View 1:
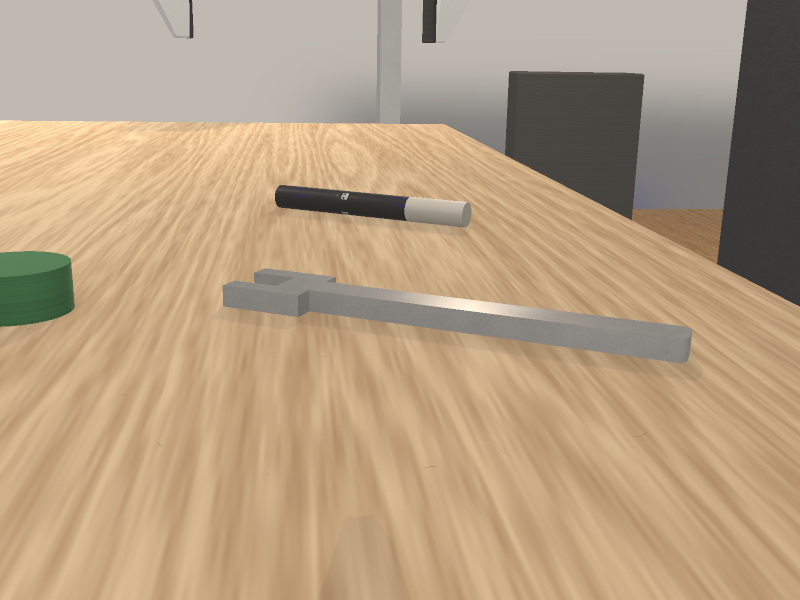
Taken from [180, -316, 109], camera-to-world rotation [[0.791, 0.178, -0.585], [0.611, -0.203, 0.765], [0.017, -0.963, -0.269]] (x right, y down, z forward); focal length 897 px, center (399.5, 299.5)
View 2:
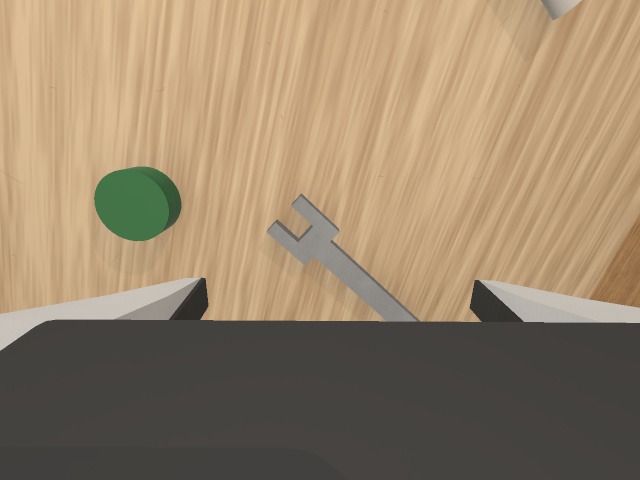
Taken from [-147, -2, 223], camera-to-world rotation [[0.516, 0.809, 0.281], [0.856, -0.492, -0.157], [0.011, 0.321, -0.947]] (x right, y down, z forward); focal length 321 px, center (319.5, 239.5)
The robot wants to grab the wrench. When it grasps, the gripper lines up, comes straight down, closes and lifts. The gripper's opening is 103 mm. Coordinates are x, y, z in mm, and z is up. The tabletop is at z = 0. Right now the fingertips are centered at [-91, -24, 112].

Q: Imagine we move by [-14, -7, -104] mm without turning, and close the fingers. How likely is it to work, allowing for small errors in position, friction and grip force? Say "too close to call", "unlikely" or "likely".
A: too close to call

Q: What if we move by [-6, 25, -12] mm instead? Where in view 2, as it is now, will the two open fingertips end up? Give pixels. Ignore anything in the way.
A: [258, 237] and [509, 240]

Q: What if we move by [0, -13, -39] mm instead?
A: [212, 266] and [413, 268]

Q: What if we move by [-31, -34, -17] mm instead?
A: [110, 254] and [352, 257]

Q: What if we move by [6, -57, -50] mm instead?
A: [162, 304] and [343, 305]

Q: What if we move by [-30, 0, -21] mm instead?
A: [178, 213] and [421, 216]

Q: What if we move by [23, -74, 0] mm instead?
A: [105, 408] and [337, 409]

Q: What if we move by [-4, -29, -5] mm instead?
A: [150, 311] and [398, 313]
